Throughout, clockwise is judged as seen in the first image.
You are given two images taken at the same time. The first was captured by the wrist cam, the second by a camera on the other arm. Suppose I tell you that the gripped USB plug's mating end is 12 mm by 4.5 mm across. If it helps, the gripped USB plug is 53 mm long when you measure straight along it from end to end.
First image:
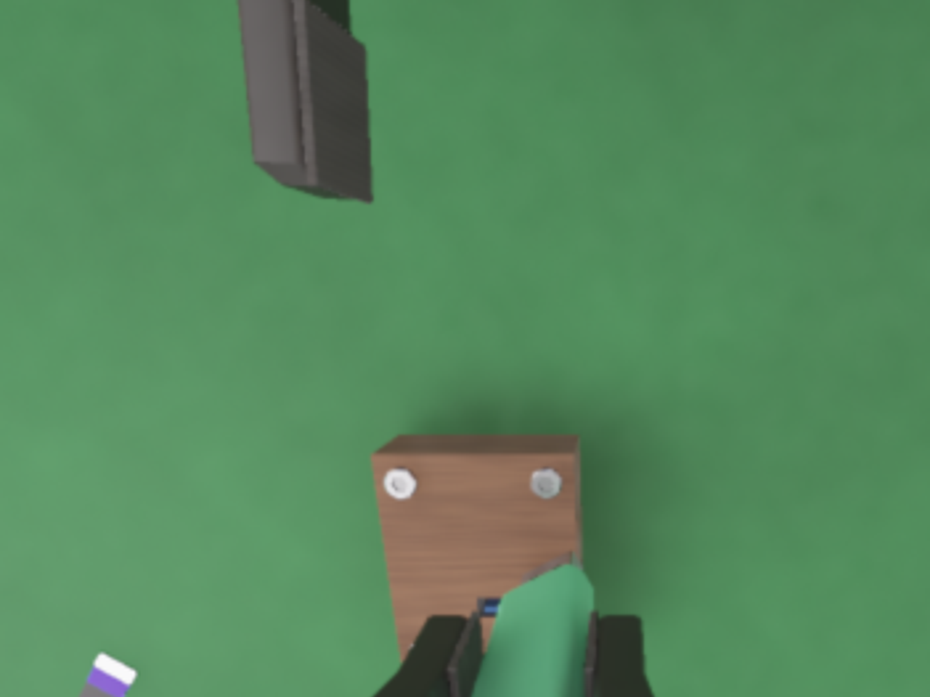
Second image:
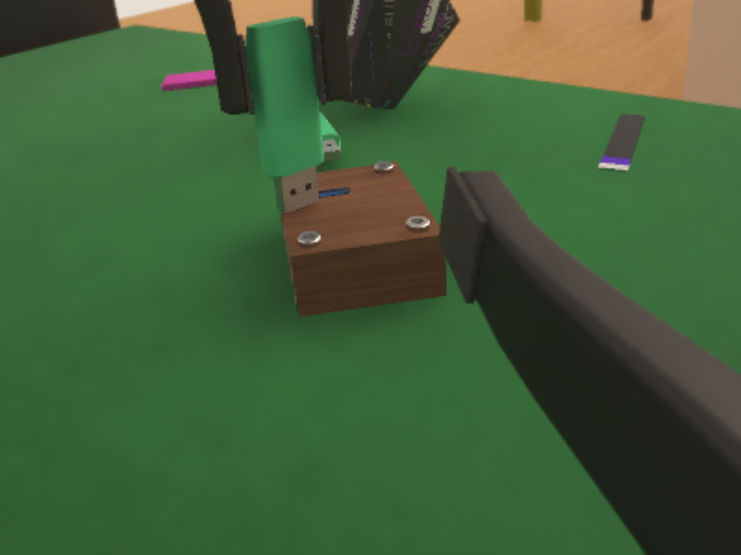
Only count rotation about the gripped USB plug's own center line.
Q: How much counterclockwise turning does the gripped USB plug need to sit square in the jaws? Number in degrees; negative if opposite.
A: -28
